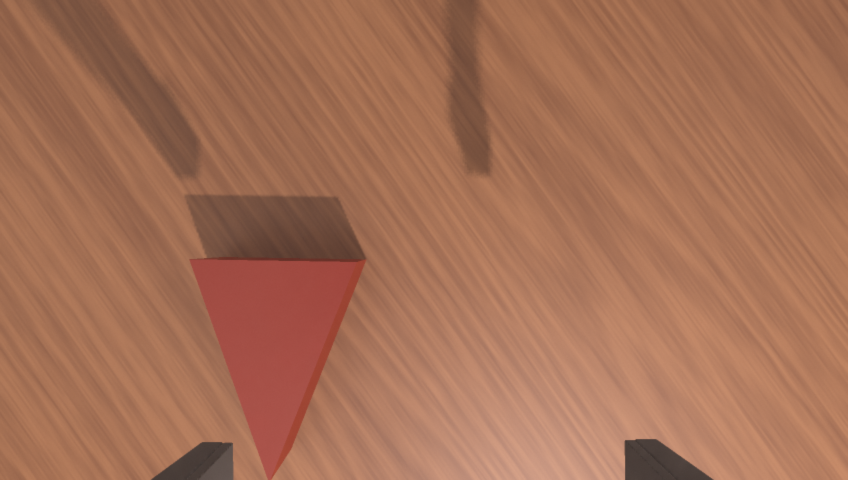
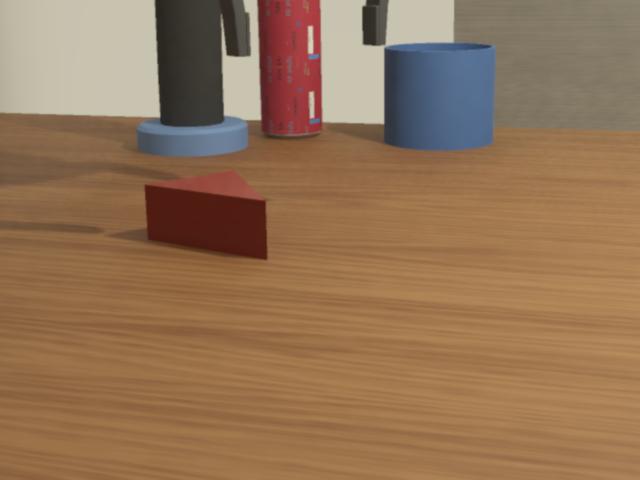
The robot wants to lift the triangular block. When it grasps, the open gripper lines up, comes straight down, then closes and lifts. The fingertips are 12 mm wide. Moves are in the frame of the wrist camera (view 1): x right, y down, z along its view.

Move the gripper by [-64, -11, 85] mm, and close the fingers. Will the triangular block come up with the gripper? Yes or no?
Yes

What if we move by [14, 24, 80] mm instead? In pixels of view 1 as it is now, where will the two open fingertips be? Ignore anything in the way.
[349, 445] and [582, 444]

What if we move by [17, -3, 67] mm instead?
[352, 377] and [602, 375]
